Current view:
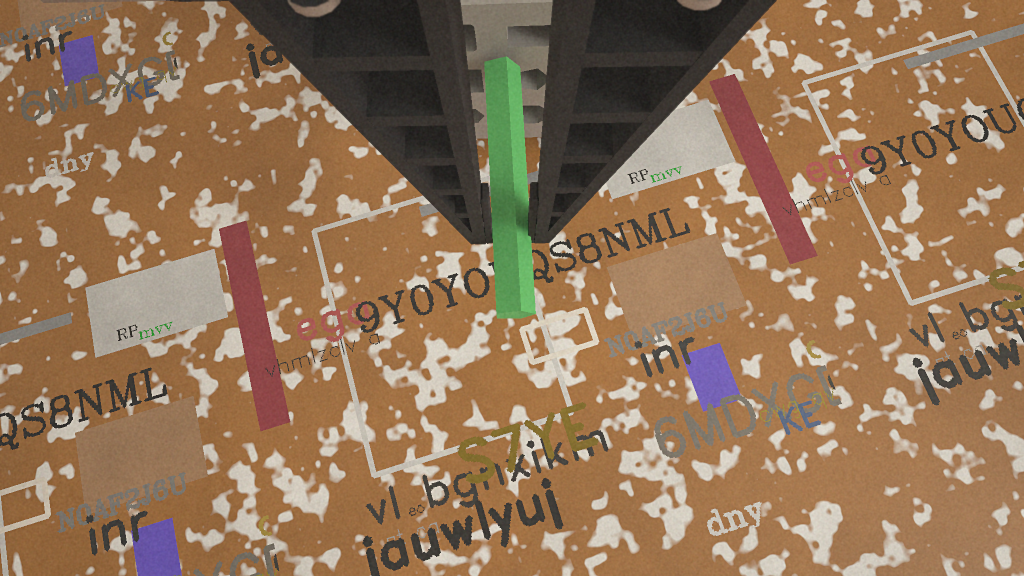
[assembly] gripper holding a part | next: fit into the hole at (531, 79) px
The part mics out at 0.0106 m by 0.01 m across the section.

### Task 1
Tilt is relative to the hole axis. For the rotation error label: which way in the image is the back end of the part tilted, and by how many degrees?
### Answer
Right, 2°

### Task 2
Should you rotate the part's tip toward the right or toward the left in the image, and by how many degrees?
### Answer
Toward the right, 2°

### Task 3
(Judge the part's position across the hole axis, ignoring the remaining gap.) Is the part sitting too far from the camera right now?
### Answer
No

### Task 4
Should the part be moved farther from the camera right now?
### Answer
Yes

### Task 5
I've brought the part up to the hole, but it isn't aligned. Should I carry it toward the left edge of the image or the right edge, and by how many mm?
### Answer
The right edge, 8.8 mm

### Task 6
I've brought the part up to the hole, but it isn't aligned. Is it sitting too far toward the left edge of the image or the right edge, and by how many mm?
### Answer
The left edge, 8.8 mm
